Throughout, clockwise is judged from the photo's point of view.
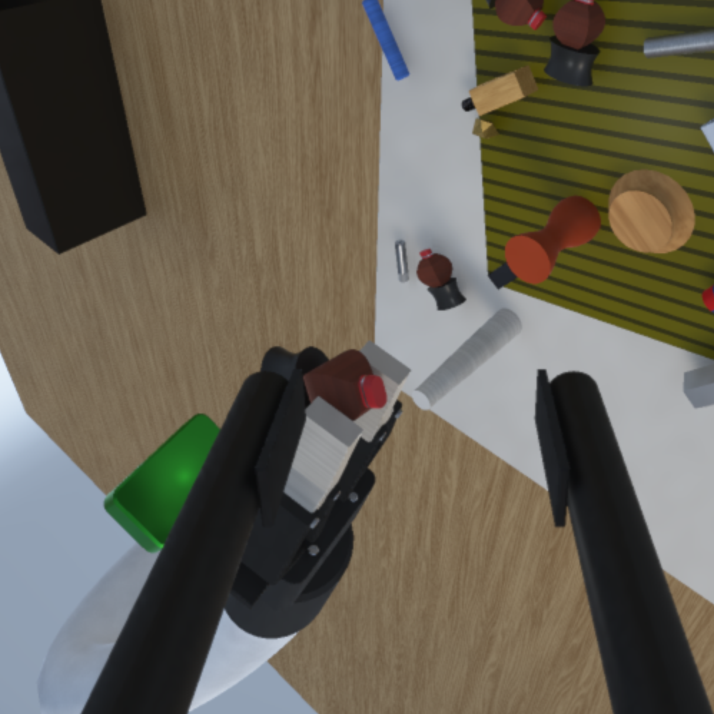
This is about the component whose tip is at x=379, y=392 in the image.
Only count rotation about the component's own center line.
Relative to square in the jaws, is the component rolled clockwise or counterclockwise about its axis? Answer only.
Clockwise
